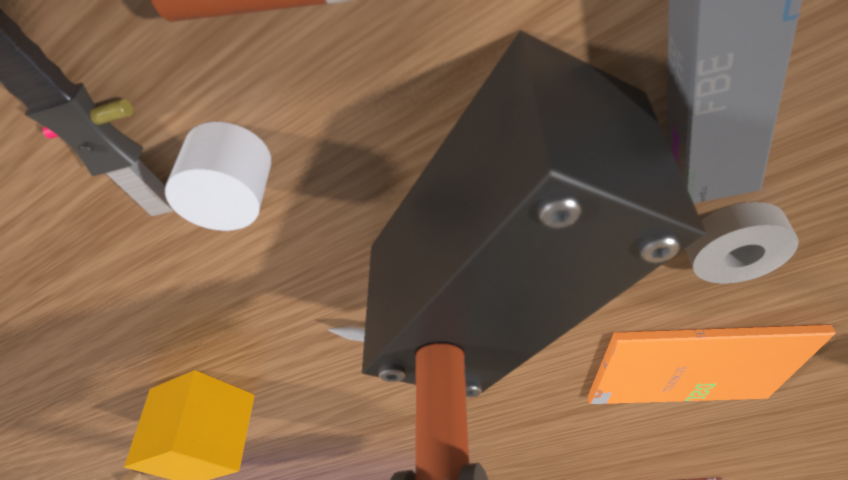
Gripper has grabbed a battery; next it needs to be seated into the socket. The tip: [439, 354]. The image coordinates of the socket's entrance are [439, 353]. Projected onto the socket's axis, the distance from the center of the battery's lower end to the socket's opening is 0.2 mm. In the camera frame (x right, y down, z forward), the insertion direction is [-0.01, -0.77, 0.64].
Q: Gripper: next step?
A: It's lined up and straight, so guide it straight in.
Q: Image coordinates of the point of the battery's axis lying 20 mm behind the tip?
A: [441, 446]
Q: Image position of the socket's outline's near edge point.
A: [439, 341]
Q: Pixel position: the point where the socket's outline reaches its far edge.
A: [439, 364]
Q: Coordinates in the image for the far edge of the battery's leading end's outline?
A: [440, 364]
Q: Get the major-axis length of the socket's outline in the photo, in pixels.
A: 49 px
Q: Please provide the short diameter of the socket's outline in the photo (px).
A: 23 px
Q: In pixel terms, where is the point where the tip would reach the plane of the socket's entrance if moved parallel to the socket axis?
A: [439, 353]
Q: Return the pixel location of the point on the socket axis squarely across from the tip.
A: [439, 353]
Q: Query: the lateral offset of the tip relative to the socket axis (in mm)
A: 0.1 mm
